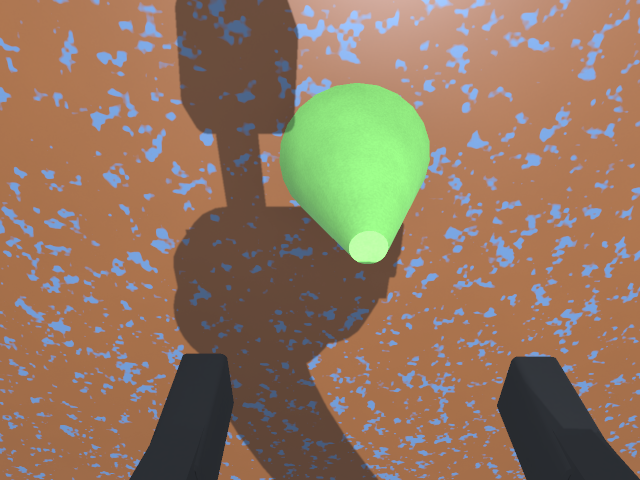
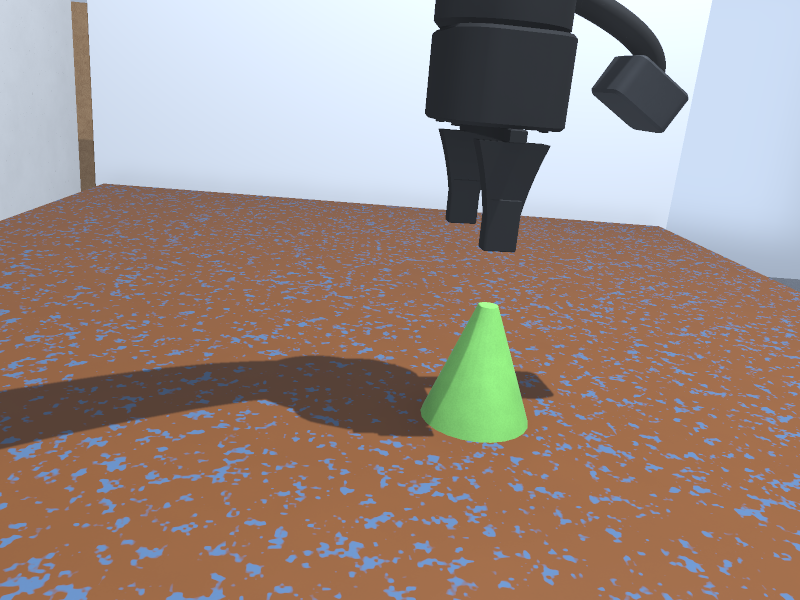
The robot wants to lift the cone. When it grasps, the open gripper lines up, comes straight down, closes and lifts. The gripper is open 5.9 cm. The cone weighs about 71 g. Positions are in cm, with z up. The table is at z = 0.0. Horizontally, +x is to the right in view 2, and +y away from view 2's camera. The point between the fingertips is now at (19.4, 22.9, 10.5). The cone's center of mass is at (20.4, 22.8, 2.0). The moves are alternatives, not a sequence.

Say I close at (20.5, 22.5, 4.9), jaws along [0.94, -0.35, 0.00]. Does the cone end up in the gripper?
Yes.

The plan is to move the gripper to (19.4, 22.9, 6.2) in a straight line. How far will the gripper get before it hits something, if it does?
All the way

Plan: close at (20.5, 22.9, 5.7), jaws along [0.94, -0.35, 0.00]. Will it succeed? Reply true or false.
true

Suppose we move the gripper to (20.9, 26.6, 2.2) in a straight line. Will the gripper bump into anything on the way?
Yes

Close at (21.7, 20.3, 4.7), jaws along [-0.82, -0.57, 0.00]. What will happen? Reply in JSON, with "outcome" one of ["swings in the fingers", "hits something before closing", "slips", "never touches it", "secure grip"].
{"outcome": "never touches it"}

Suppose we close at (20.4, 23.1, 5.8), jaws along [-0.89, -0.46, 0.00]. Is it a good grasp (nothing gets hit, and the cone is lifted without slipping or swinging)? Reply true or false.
true
